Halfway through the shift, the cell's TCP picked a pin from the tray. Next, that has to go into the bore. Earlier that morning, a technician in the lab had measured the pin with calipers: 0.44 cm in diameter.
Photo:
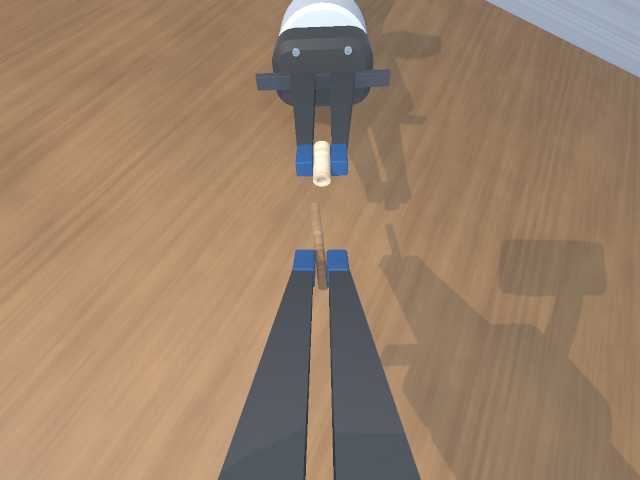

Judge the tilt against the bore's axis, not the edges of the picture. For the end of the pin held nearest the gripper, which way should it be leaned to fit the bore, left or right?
left
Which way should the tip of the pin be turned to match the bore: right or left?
Right
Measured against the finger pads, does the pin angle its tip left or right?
left
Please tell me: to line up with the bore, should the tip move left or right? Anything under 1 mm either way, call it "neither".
right
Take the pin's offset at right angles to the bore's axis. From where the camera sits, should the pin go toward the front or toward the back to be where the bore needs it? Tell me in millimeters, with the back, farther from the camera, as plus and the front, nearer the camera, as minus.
-1.8 mm
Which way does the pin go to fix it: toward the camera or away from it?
Toward the camera, 1.8 mm.
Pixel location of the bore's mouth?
[321, 180]
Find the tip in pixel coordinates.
[315, 204]
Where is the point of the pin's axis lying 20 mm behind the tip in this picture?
[318, 240]
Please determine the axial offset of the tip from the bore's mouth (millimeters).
12.9
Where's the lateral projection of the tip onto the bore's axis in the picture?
[321, 202]
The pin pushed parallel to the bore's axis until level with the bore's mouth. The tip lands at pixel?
[315, 183]
